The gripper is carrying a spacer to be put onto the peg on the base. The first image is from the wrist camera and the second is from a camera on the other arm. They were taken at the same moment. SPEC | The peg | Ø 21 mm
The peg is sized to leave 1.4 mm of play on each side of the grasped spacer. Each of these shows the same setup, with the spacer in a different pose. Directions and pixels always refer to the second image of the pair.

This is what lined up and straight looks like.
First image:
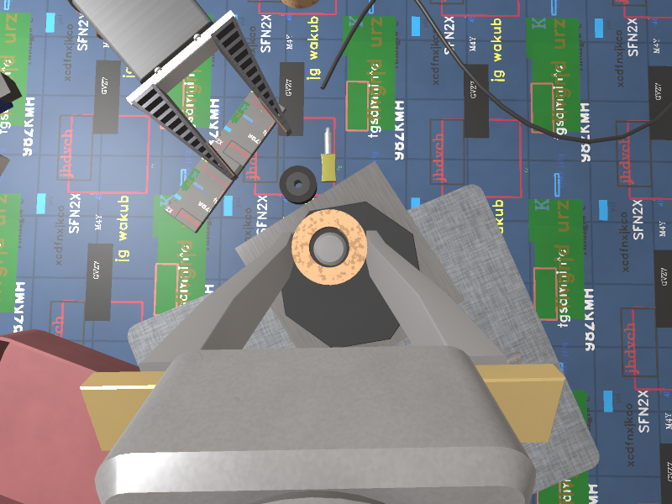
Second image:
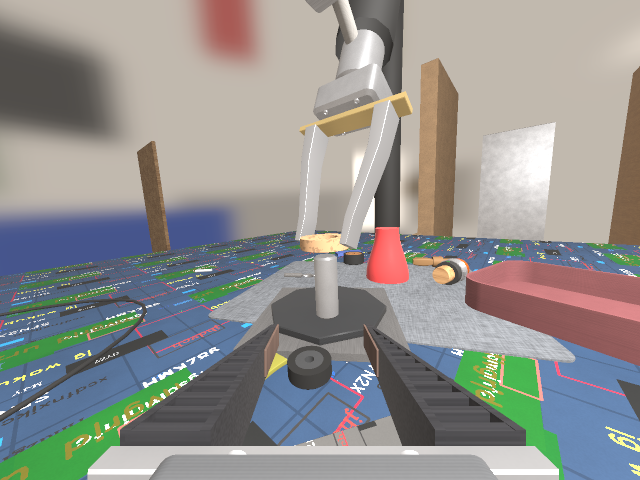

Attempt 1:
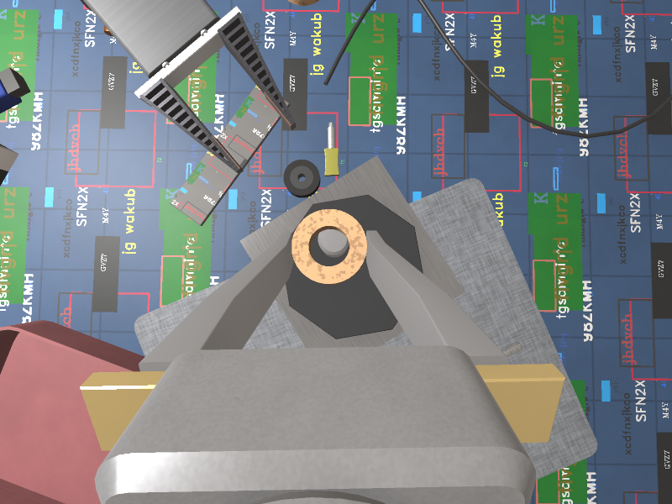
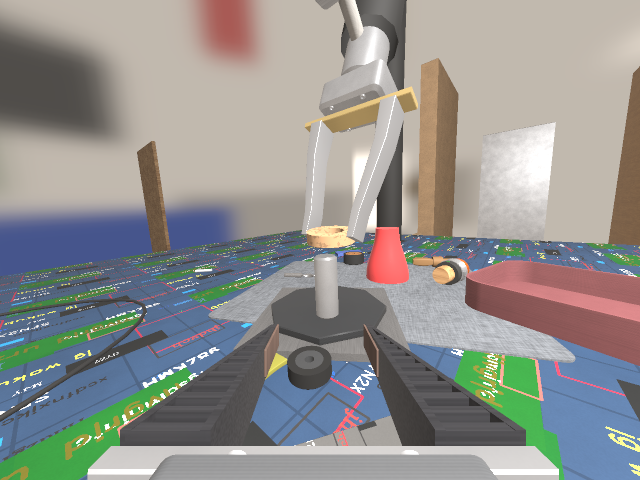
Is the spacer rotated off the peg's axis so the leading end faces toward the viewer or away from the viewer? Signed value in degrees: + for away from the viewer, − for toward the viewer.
6
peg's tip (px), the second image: (325, 255)

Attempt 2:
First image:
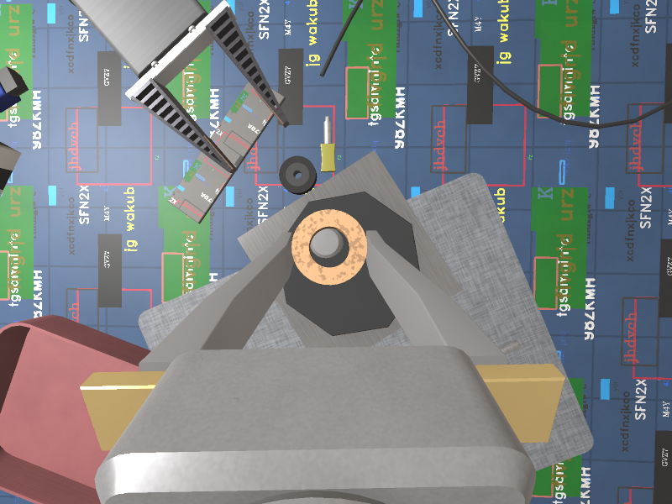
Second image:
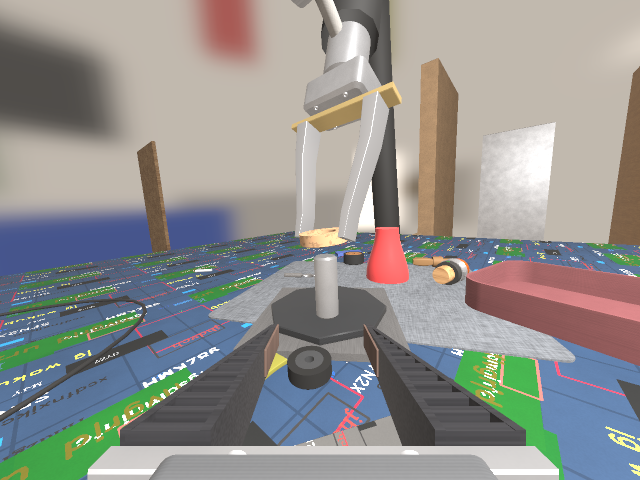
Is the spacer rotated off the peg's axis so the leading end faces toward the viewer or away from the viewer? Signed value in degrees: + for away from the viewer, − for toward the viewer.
1
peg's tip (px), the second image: (325, 255)
